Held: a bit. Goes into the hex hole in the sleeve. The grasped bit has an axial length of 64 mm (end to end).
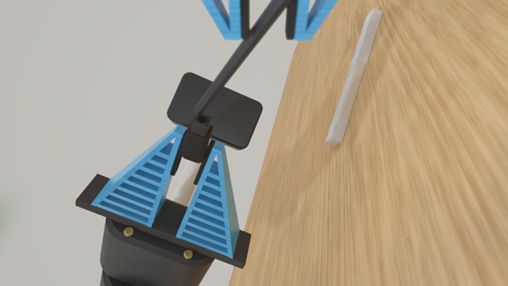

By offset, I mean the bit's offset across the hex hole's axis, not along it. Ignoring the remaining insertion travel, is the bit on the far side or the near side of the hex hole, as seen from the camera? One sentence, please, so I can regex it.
It is on the far side.

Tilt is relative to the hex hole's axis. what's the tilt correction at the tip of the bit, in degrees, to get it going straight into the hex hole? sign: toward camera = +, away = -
+13.2°

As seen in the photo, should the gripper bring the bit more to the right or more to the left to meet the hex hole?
It should bring it more to the right.

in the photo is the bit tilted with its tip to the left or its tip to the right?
left

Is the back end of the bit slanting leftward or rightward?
It slants rightward.

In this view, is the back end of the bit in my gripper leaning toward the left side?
No
